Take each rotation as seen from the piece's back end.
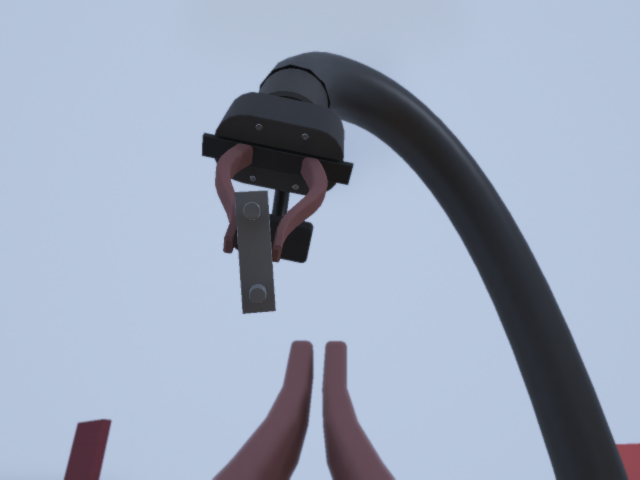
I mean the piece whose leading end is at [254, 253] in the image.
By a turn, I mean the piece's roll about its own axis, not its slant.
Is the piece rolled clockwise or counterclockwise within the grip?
clockwise
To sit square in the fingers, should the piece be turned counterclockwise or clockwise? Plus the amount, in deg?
counterclockwise, 15°
